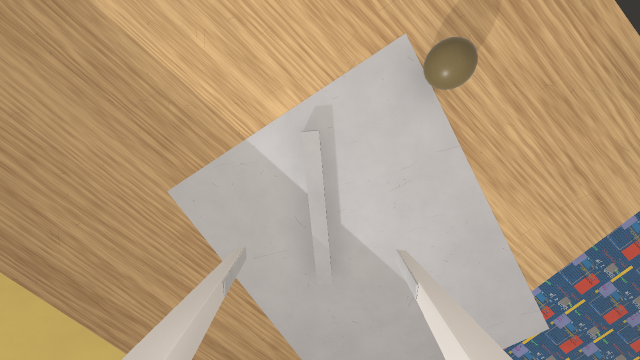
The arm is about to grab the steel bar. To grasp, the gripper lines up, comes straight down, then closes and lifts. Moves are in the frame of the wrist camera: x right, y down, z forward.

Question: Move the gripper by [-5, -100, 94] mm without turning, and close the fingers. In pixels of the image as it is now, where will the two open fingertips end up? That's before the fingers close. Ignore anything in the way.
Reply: [271, 121] and [359, 122]

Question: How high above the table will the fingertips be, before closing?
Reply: 12 mm

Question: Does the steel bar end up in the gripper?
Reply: No.

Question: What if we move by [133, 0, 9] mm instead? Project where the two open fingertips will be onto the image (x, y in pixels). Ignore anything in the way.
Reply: [464, 248] and [606, 250]

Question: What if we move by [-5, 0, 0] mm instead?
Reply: [238, 252] and [387, 254]
